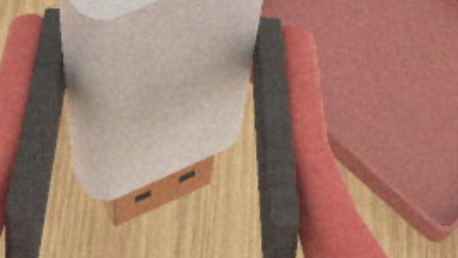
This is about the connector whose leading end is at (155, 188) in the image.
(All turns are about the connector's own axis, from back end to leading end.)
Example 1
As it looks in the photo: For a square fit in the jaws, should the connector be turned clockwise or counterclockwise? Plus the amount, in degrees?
Clockwise, 28°
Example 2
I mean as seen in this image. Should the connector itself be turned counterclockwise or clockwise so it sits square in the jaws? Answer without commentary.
Clockwise
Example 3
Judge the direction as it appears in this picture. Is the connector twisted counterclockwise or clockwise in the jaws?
Counterclockwise
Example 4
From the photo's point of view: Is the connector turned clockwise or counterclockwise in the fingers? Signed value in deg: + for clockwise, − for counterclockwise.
-28
